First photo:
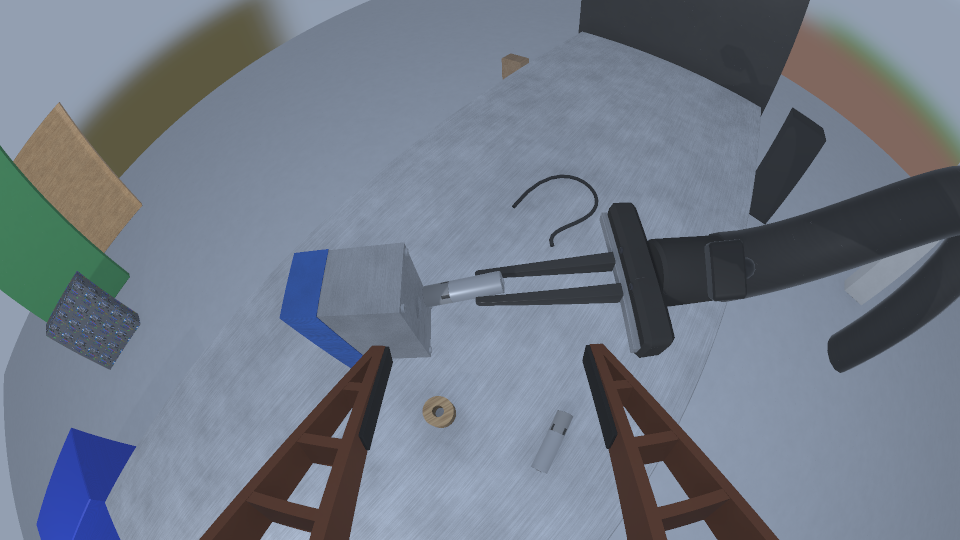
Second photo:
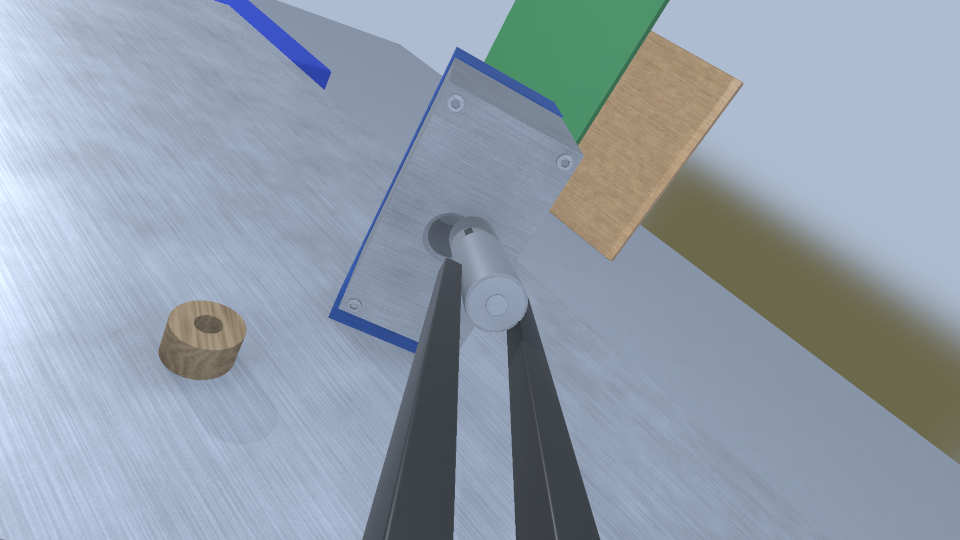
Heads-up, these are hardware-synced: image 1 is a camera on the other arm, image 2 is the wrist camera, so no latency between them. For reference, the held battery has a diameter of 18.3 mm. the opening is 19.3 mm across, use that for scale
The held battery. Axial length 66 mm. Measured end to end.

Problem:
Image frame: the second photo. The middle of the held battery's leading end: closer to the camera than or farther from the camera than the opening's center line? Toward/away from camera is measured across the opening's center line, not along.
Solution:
Closer
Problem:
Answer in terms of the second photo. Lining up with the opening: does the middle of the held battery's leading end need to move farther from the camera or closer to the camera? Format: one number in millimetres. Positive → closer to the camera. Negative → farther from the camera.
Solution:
-4.8
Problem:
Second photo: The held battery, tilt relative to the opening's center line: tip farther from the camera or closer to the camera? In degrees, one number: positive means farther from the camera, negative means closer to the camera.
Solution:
+9
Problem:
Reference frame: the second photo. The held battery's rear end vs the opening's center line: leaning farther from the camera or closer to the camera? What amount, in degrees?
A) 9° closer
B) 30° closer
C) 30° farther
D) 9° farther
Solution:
A
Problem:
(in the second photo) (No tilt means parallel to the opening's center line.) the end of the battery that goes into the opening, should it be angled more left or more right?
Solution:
right
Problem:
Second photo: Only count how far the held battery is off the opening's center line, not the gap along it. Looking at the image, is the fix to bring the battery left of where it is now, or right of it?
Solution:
The fix is to bring it left.
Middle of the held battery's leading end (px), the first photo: (426, 296)
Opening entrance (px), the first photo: (418, 307)
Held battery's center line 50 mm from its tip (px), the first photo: (484, 285)
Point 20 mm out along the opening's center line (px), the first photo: (441, 305)
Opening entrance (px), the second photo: (450, 239)
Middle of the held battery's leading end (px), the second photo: (472, 238)
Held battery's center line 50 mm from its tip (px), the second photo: (489, 284)
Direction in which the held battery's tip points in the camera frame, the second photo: [-0.12, -0.34, 0.93]
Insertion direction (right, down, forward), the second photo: [-0.01, -0.48, 0.88]
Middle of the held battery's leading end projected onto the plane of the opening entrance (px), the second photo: (472, 229)
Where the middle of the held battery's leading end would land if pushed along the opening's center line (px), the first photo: (416, 297)
